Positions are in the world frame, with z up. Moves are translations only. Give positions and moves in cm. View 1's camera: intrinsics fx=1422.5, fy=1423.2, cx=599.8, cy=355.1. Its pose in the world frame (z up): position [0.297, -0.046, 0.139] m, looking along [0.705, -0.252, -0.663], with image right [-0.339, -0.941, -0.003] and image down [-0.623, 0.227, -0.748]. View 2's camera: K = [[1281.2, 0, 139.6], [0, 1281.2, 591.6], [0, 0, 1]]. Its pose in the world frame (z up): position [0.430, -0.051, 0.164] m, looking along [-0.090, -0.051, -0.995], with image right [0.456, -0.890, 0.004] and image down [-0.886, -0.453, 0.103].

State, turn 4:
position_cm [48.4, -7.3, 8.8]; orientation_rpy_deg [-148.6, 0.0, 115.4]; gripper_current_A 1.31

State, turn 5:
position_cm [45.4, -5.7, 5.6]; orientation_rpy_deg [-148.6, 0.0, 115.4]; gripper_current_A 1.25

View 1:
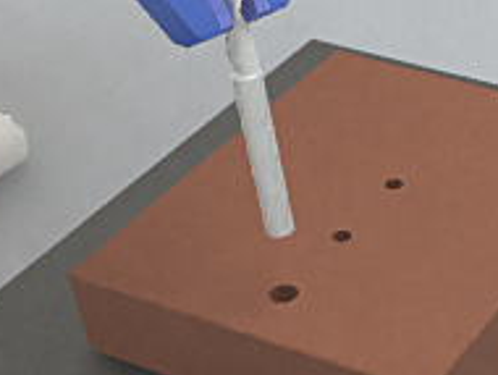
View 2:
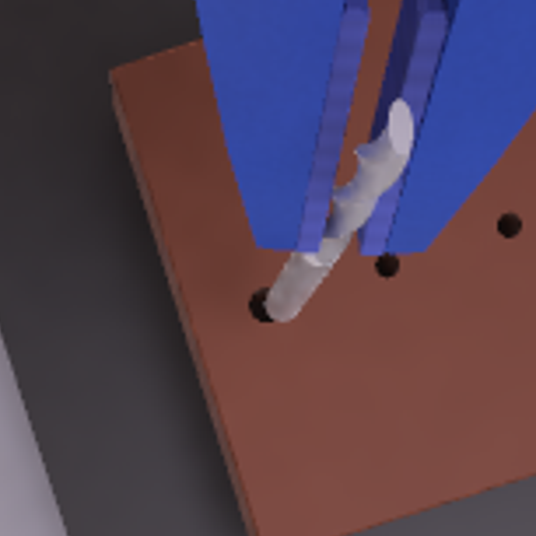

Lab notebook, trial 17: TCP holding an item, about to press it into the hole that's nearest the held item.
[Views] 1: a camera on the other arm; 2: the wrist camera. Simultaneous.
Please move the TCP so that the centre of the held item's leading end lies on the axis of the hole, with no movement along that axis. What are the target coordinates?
[45.5, -5.6, 5.6]
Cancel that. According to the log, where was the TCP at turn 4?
[48.4, -7.3, 8.8]
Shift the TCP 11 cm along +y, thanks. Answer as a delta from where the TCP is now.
[0.0, 11.0, 0.0]
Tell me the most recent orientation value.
[-148.6, 0.0, 115.4]
